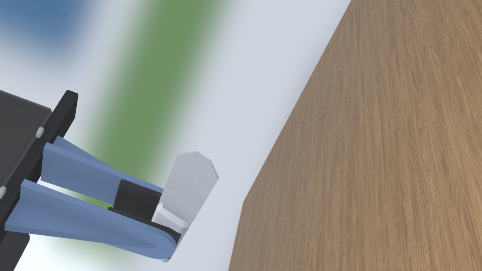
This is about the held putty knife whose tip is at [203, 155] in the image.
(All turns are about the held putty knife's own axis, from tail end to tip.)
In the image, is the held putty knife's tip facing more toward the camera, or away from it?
Toward
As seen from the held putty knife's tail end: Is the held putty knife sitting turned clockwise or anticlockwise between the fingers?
Anticlockwise
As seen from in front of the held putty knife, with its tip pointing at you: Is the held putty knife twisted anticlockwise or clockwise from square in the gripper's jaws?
Clockwise
